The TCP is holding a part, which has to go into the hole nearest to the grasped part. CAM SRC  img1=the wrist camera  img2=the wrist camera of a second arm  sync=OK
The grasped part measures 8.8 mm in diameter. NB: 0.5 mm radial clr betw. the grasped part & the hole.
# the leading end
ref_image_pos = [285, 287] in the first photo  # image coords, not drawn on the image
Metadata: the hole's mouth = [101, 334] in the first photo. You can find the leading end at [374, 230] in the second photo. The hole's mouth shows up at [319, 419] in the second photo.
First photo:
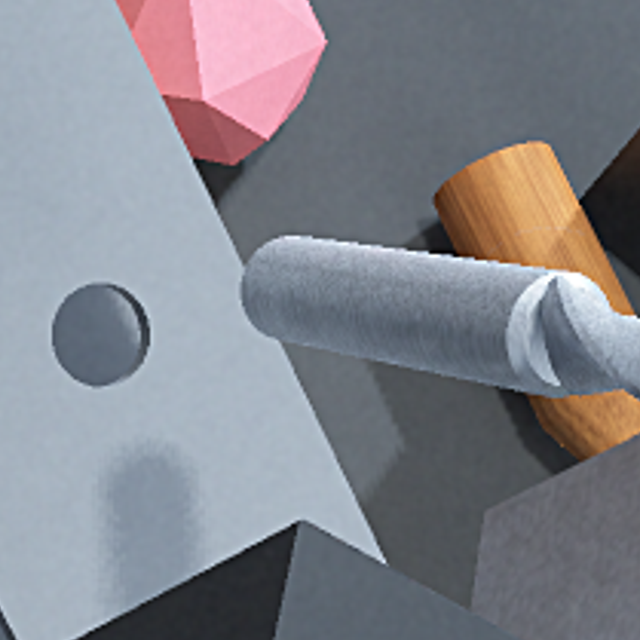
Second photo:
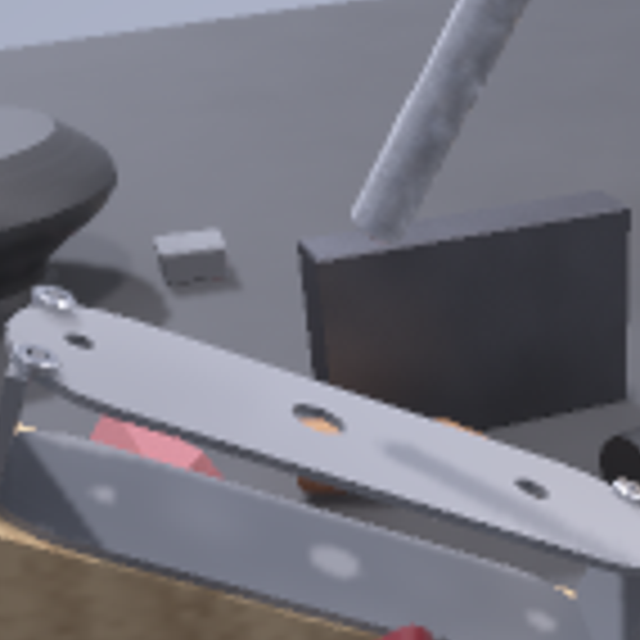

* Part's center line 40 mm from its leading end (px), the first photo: [544, 331]
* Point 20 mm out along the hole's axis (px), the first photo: [213, 323]
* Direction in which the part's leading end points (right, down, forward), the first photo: [-0.66, -0.04, 0.75]
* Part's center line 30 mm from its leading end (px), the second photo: [466, 53]
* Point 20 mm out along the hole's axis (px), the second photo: [360, 310]
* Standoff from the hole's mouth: 32.6 mm
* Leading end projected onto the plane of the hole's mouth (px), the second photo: [306, 413]
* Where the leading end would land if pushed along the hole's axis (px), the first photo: [95, 310]

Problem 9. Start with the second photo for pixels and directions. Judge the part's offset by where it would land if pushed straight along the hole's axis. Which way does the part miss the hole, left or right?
left

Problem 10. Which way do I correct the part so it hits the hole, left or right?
right

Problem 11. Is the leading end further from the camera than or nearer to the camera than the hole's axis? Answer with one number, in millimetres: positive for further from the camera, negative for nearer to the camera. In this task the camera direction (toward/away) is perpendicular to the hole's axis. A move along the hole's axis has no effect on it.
0.1

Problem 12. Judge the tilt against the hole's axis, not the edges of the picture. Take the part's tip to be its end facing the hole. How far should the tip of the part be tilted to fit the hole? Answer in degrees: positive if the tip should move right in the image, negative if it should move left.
+6.4°

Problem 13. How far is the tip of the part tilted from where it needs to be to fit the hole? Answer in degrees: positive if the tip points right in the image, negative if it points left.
-6.4°

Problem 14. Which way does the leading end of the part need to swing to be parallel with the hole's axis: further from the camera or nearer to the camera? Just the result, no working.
Nearer

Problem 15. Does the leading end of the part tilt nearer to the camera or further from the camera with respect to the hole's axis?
Further

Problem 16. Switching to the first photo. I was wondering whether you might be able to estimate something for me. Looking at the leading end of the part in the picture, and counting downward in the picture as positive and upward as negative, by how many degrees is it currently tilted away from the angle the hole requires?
-7.7°

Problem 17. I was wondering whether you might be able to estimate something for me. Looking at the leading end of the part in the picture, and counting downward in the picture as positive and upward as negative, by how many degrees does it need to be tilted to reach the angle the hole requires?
+7.7°

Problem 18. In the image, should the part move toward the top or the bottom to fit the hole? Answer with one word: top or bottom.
bottom

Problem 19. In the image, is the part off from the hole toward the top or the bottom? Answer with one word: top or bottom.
top
